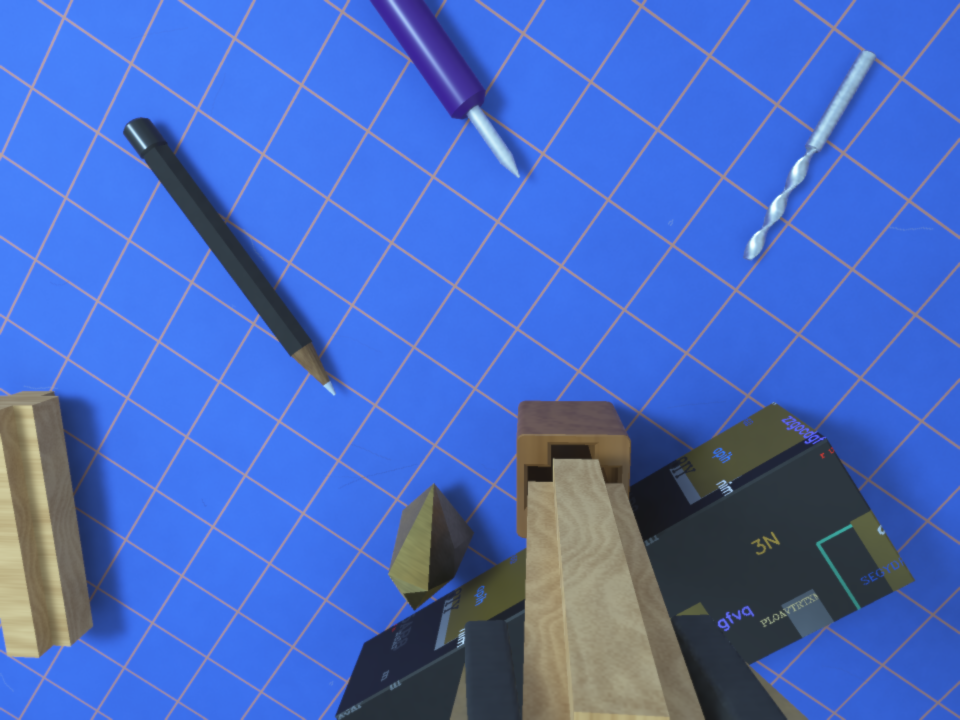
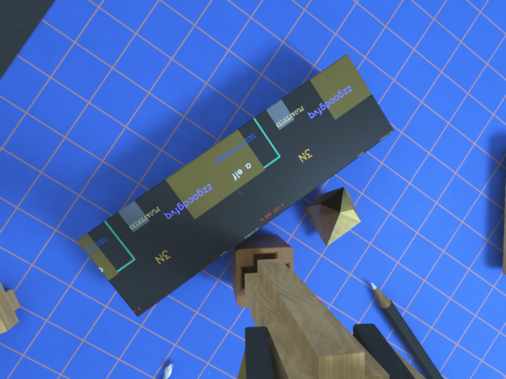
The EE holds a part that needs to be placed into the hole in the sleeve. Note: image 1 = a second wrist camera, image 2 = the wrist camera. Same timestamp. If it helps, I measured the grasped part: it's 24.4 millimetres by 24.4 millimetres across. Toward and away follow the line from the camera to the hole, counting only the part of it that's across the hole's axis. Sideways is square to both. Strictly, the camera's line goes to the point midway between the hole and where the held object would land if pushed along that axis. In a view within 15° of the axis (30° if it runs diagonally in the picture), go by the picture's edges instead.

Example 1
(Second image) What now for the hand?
It's lined up and straight, so slide it straight in.
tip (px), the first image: [574, 503]
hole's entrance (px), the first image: [572, 488]
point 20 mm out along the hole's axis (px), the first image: [578, 521]
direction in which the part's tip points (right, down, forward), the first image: [0.09, -0.21, 0.97]
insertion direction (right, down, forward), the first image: [0.08, -0.21, 0.98]
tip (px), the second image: [269, 283]
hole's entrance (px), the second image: [265, 277]
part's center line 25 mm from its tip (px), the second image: [280, 302]
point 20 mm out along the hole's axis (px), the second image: [273, 290]
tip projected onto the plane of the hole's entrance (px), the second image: [265, 277]
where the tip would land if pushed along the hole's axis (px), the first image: [572, 488]
